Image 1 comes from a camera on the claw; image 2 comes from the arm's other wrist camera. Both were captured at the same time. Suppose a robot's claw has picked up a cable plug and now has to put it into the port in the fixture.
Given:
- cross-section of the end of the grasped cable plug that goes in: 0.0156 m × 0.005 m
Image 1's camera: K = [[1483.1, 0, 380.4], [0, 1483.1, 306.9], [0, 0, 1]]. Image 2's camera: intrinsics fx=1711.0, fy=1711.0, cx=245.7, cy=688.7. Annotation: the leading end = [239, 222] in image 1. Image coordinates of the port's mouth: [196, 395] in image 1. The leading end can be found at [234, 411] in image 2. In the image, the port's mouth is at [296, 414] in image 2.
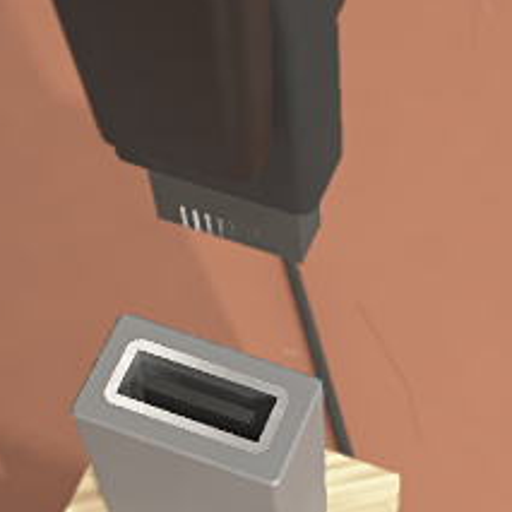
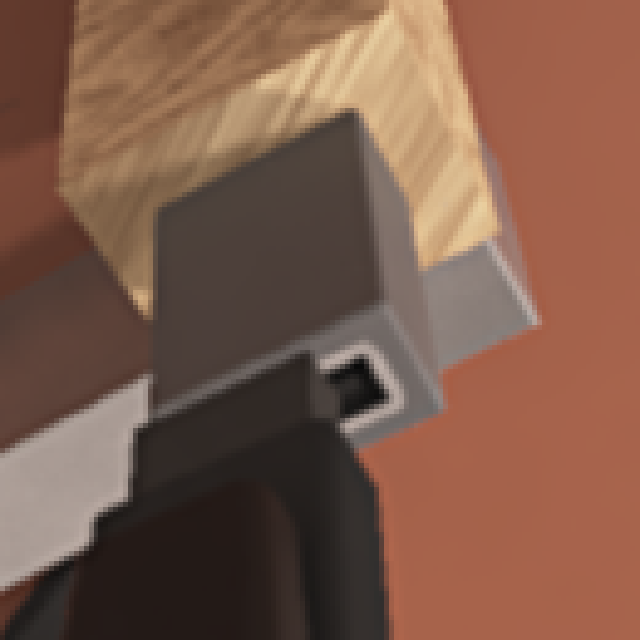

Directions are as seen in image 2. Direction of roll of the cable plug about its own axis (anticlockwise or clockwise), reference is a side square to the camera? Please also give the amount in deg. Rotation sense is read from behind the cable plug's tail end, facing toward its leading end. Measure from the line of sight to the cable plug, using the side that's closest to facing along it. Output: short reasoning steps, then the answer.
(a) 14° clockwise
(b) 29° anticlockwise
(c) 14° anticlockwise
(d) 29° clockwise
Across its leading end, its midline runs from [149, 449] to [323, 371]
Square to the camera, that would run from [135, 410] to [334, 412]
So it's rolled about 29° anticlockwise
So: b
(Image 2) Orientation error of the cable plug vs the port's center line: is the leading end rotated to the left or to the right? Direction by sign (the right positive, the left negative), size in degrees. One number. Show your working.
Leading end at [234, 411]
10 mm back along its center line: [234, 491]
If it were straight, that would be at [237, 491]
The difference has a component of 3.1 px to the left
At about 13.49 px/mm, that's 3.1 / 13.49 = 0.2 mm
Its tail end leans asin(0.2 / 10) = 1° that way, so its leading end points to the right
So: 1
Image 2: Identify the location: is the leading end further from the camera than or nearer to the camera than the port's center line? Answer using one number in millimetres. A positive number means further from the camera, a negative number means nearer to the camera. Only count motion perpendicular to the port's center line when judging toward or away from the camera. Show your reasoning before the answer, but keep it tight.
Image 2: leading end at [234, 411], port at [296, 414]
Image 1: leading end at [239, 222], port at [196, 395]
Let g be the gap along the axis, d the offset away from image 2's camera, and s the offset to the right in image 2
s ≈ -5.1 mm
In image 2 it looks -0.6 mm out along the axis: 0.59 g + 0.81 d + 0.02 s = -0.6
In image 1 it looks 16.1 mm out along the axis: 0.45 g - 0.45 d - 0.77 s = 16.1
Solving: g = 15.3 mm, d = -11.8 mm
So: -11.8
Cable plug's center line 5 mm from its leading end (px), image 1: [235, 194]
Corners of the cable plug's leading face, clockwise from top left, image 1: [179, 181], [320, 225], [302, 265], [158, 219]
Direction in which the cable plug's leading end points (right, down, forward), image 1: [0.00, 0.50, 0.86]
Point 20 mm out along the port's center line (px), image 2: [307, 561]
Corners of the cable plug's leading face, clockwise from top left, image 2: [132, 427], [308, 346], [338, 394], [165, 471]
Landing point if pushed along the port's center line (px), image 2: [231, 303]
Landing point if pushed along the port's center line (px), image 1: [248, 298]
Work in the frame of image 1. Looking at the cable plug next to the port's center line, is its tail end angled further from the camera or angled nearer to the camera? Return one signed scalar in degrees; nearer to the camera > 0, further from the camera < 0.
-1
